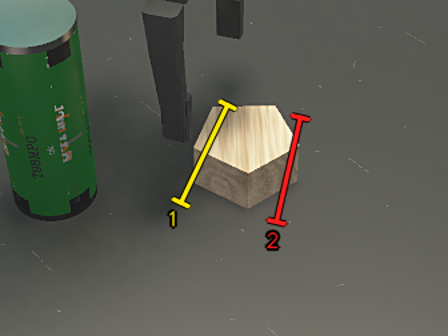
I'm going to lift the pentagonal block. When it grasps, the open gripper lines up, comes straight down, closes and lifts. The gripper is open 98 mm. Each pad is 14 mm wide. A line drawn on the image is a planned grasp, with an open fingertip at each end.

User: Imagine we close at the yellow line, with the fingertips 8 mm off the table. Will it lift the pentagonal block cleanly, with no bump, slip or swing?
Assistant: Yes.
